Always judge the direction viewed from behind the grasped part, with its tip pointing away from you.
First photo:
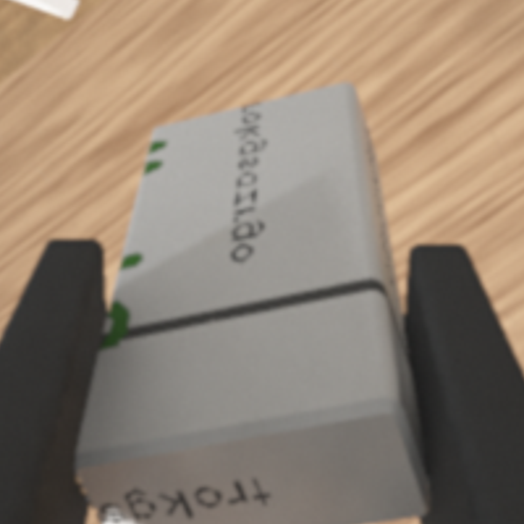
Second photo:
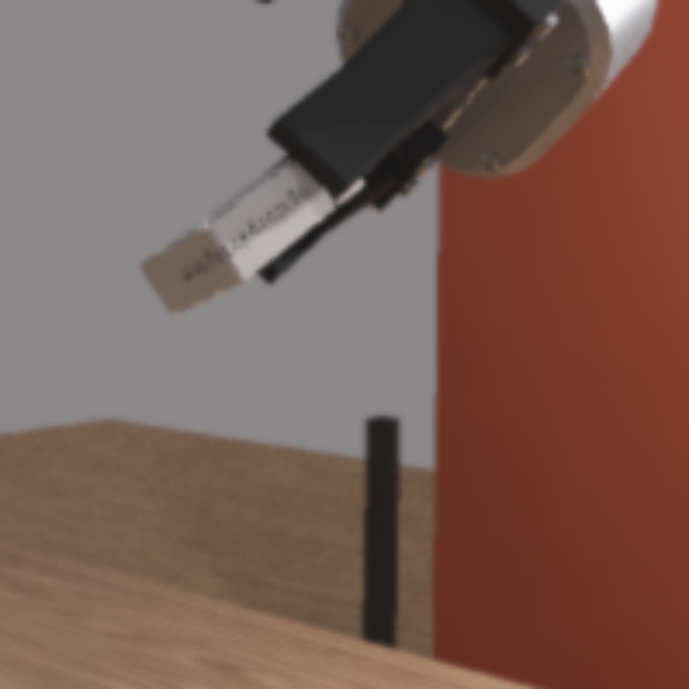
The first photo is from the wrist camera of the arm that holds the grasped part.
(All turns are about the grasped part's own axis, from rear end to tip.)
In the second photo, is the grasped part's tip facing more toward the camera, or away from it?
toward
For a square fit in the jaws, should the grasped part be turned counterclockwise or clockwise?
clockwise
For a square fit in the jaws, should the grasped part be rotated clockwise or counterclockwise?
clockwise
